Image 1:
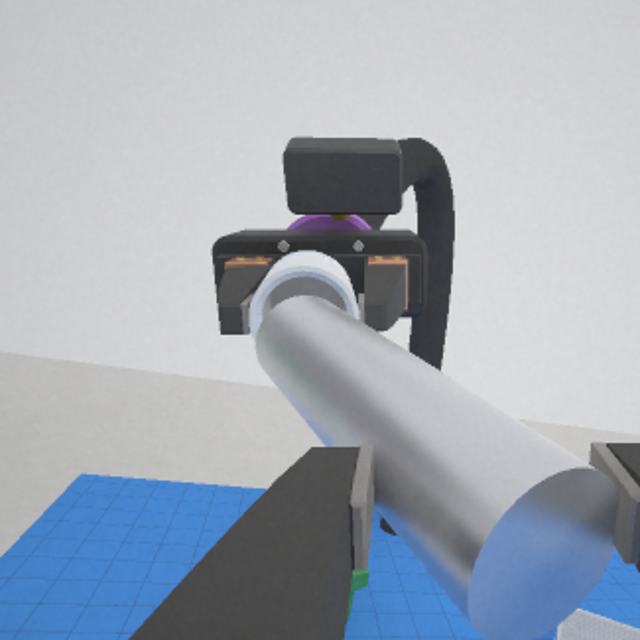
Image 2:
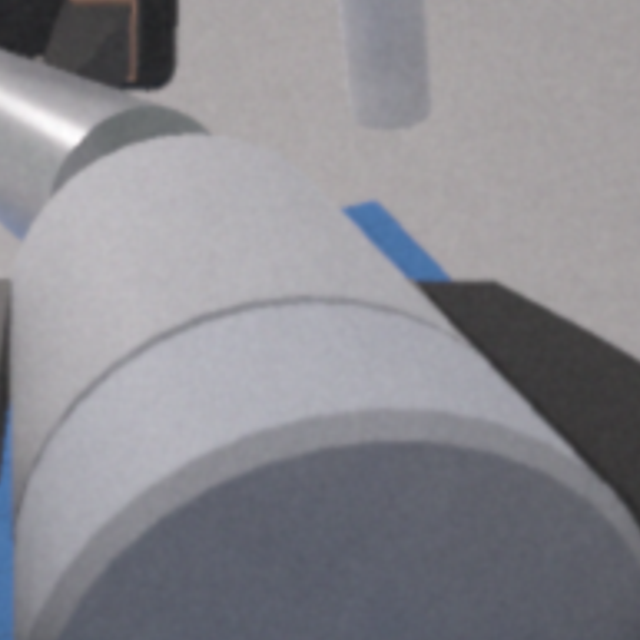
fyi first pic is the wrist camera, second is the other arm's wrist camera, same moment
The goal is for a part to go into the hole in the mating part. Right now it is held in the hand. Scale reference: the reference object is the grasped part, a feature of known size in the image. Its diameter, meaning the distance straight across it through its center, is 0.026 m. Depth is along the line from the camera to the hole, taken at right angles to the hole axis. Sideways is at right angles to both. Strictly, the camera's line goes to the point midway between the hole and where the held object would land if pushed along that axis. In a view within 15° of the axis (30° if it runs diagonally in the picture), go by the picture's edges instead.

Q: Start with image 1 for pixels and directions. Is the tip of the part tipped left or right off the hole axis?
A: left
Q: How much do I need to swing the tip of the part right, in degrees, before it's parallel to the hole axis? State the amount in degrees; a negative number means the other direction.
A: +20.1
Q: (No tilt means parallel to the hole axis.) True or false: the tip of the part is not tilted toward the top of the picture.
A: False
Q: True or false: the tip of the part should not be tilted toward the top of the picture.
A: True
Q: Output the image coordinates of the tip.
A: x=303, y=342
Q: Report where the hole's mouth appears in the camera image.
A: x=305, y=320
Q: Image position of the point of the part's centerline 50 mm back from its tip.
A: x=385, y=413
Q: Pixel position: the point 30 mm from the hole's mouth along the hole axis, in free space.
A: x=301, y=345
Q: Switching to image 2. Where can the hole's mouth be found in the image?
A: x=184, y=301
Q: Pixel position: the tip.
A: x=142, y=207
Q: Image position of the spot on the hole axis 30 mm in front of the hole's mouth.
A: x=141, y=197
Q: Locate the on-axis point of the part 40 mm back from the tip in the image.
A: x=26, y=142
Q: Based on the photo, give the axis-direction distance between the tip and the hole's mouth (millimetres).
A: 26.5 mm
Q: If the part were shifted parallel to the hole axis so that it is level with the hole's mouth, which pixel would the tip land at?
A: x=180, y=302
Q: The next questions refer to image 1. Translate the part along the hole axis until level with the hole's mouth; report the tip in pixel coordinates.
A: x=306, y=320
